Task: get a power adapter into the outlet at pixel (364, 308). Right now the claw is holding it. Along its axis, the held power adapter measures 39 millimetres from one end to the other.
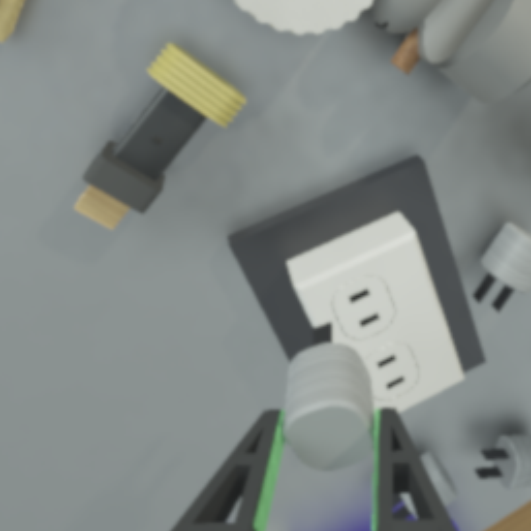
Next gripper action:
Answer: Tilt the power adapter's rear end 12.9 deg right, pivoting on its leading end. Turn it 3.1 deg clockwise, as seen from its rear end. Move the power adapter 0.0154 m right and 0.0160 m to the far side. Then push it straight in.

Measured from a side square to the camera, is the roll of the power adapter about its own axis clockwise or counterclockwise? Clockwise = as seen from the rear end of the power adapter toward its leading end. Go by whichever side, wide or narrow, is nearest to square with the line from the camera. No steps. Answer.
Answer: counterclockwise

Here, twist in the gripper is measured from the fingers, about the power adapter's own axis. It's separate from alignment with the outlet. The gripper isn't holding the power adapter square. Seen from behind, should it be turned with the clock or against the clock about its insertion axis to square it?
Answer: It should be turned with the clock.

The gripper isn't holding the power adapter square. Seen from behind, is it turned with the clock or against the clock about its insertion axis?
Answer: It's turned against the clock.
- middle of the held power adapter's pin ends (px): (330, 339)
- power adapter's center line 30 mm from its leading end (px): (330, 412)
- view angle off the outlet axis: 36.6 deg
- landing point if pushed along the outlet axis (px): (314, 293)
